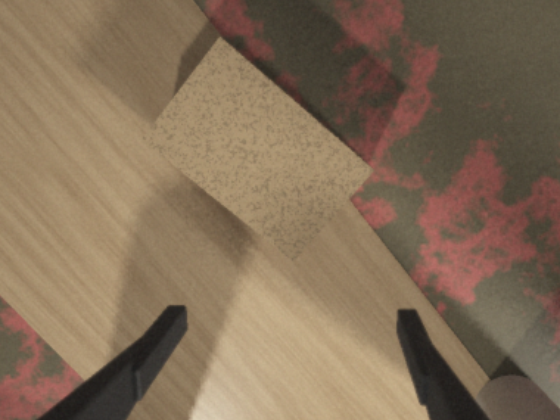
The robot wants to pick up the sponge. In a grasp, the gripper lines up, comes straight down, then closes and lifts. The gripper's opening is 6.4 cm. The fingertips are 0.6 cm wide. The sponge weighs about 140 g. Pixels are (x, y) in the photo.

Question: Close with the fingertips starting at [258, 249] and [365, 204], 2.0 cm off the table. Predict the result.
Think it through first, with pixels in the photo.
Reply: Way in: clear.
The fingers overlap it by 0.8 cm from their tips.
They meet a corner or a slope.
That's too steep for friction to hold.
Answer: It slips out as the fingers close.
